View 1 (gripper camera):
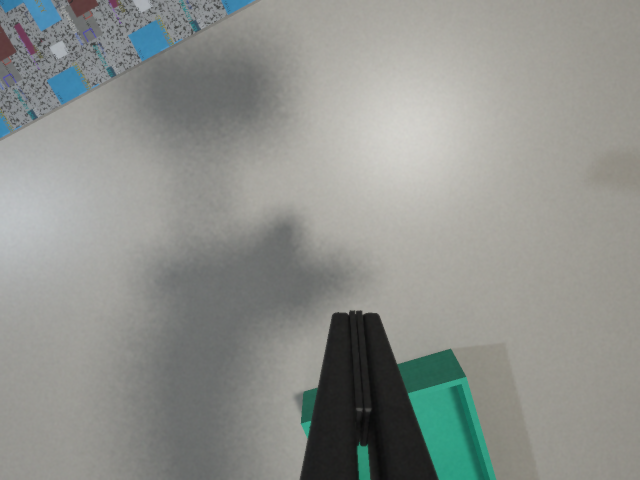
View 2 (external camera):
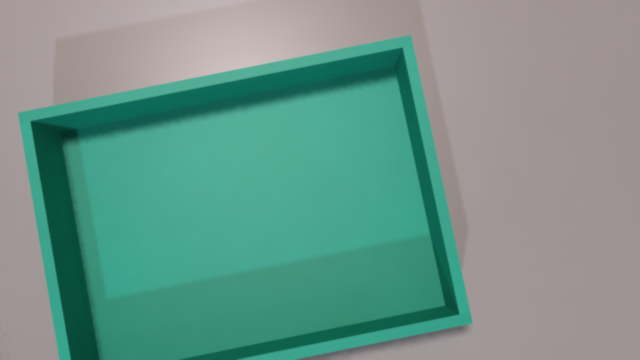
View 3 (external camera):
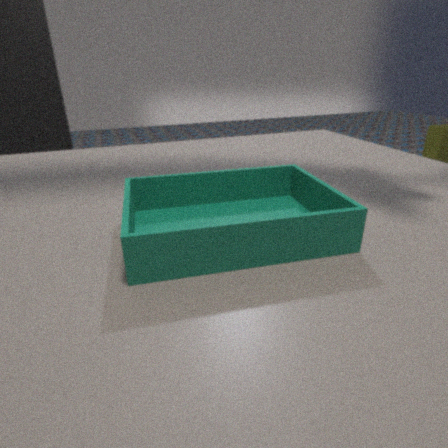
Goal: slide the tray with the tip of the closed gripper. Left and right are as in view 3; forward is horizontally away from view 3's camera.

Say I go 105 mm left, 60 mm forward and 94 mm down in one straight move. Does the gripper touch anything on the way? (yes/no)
no
